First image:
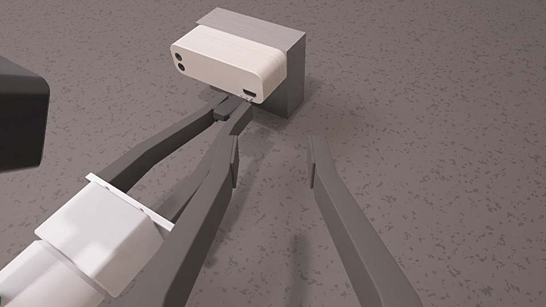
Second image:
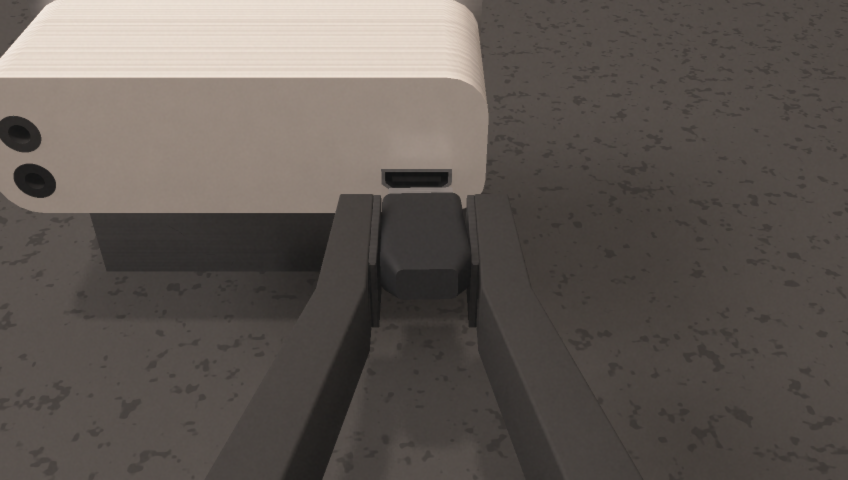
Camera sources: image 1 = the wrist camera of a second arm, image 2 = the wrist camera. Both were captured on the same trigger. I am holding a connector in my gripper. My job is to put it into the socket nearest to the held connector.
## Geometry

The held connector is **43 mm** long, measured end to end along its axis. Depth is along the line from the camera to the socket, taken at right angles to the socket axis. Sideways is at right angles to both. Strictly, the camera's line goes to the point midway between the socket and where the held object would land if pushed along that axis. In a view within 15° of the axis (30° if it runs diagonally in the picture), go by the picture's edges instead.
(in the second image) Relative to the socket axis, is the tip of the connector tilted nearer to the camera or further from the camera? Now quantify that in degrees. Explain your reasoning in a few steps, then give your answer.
If it were straight, the connector would be seen about 35° from end-on
It's seen about 21° from end-on
Its back end leans 35 - 21 = 14° nearer to the camera, so its tip points further from the camera
So: further, 14°
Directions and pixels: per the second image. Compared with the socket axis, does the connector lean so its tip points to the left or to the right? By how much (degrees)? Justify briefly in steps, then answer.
Tip at (420, 196)
30 mm back along its center line: (424, 253)
If it were straight, that would be at (419, 284)
The difference has a component of 4.3 px to the right
At about 5.18 px/mm, that's 4.3 / 5.18 = 0.8 mm
Its back end leans asin(0.8 / 30) = 2° that way, so its tip points to the left
So: left, 2°
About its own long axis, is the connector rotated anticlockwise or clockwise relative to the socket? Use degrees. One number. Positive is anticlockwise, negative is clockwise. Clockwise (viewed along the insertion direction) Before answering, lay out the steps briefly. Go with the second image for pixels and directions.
Across its tip, its midline runs from (388, 197) to (451, 196)
Matched to the socket, that would run from (388, 197) to (451, 196)
So it's rolled about 0°
So: 0
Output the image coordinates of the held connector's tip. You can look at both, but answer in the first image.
(246, 97)
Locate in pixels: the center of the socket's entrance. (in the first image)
(249, 93)
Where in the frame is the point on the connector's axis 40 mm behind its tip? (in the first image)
(220, 115)
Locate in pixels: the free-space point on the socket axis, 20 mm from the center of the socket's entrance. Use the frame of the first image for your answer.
(237, 105)
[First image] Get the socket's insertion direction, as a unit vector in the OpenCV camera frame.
[0.53, -0.66, 0.53]
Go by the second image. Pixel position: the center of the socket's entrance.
(416, 180)
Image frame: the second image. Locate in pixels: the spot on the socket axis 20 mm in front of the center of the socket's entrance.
(416, 234)
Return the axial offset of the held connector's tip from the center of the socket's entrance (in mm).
6.3 mm
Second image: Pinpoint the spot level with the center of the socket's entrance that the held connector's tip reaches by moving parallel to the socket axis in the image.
(420, 180)
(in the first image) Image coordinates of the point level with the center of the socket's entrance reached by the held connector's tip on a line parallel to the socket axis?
(250, 93)
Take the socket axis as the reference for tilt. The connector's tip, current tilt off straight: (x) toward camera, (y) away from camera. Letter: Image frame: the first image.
y
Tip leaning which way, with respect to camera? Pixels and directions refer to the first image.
Away from the camera.
